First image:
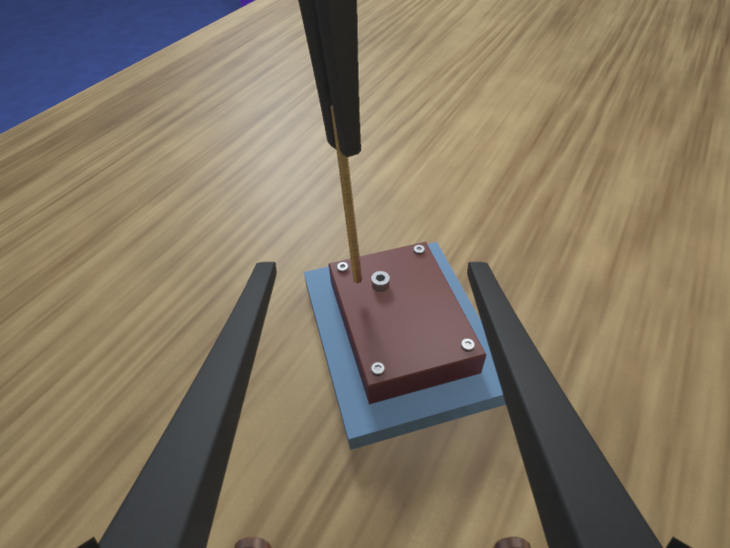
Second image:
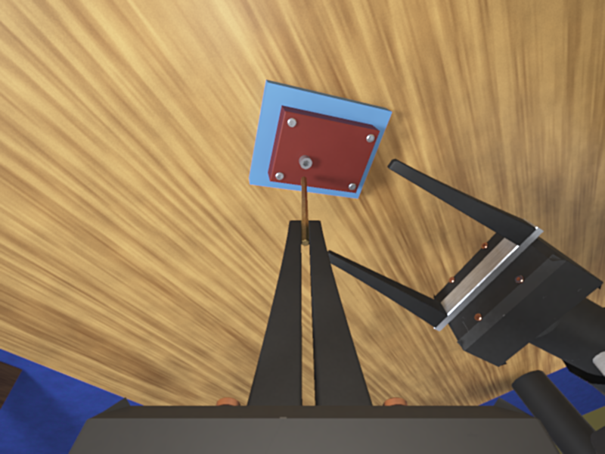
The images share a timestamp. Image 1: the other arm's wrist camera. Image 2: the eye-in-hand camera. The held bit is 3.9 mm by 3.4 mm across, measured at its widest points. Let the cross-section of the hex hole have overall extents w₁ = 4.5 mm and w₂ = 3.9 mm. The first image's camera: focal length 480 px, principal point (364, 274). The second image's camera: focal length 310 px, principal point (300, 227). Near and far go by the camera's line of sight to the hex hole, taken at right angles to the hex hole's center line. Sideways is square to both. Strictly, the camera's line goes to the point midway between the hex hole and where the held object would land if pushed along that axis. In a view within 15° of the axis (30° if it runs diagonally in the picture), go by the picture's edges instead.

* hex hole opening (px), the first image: (380, 277)
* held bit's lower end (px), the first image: (358, 280)
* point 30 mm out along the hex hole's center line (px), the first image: (379, 225)
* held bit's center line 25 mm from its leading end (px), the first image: (351, 230)
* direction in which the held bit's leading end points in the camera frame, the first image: [0.09, 0.80, 0.60]
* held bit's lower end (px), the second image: (303, 178)
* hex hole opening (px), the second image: (306, 163)
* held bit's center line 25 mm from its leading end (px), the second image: (304, 196)
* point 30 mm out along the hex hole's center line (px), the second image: (317, 184)
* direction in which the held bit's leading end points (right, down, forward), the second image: [0.00, -0.55, 0.84]
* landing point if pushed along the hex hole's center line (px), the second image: (303, 177)
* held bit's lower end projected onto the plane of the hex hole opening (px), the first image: (358, 284)
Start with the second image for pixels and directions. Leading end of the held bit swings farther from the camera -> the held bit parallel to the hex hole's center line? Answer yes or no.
no
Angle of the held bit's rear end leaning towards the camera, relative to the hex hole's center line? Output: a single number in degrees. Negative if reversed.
7
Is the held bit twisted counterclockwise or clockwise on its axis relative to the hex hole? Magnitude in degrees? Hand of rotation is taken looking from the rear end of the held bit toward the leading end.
Hard to tell from this view: probably between 8° clockwise and 23° counterclockwise. A closer look or another angle would help.
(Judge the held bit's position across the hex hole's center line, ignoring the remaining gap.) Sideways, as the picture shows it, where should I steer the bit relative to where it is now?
Further right
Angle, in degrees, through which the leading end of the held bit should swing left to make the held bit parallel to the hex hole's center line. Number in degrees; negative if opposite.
9
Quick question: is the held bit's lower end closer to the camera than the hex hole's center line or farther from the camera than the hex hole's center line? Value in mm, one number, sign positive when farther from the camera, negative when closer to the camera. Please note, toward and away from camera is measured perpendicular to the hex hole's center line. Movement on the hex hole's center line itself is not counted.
8.2
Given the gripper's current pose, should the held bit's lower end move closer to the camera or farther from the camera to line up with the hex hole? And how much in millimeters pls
8.2 mm closer
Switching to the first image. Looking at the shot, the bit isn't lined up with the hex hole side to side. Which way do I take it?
Right
